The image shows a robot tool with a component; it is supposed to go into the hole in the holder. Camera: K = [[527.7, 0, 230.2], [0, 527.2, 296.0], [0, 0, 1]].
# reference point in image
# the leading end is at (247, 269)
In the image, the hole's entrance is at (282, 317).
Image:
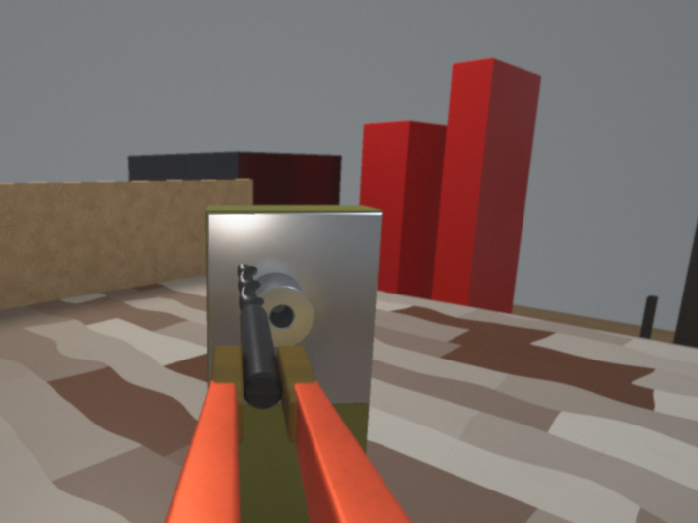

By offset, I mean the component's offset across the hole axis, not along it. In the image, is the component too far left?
Yes

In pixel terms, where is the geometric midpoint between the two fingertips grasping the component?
(258, 361)

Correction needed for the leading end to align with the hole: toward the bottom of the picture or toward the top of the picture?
Down

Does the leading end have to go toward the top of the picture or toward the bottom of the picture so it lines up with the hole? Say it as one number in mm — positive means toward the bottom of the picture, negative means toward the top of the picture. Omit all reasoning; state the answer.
18.6

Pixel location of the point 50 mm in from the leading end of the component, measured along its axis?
(253, 319)

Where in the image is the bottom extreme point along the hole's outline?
(281, 328)

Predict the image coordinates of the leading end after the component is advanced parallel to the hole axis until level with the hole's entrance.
(246, 265)

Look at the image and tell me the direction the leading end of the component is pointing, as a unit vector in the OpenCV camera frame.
[0.00, -0.29, 0.96]

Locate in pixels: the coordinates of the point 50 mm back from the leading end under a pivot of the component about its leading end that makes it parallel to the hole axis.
(256, 307)

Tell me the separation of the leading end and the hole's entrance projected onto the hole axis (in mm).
7.7 mm

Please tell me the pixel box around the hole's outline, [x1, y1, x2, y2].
[270, 306, 293, 328]

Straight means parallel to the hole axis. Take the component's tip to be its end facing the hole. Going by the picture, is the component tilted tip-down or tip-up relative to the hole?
tip-up

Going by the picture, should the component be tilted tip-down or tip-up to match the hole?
tip-down
